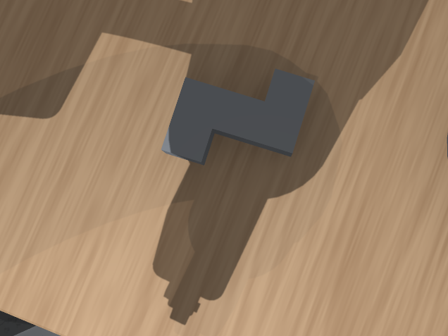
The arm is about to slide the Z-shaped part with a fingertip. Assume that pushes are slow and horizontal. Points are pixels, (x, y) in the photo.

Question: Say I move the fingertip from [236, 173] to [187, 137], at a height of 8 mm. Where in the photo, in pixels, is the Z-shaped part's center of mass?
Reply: [239, 117]

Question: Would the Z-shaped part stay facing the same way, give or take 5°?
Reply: No.
